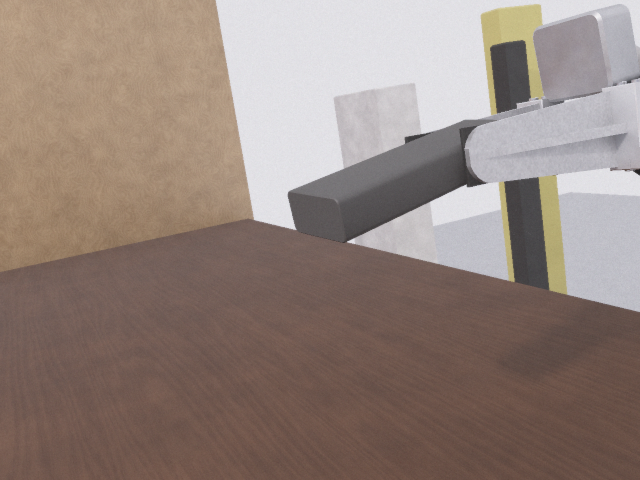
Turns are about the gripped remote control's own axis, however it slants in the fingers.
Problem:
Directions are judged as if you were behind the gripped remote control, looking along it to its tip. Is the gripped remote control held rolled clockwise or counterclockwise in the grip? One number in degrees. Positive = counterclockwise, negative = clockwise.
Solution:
8
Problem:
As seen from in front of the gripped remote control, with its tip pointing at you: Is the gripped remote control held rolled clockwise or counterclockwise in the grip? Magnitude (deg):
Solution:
8 degrees clockwise
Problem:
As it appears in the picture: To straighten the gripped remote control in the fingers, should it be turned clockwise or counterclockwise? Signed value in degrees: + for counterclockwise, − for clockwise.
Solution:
8
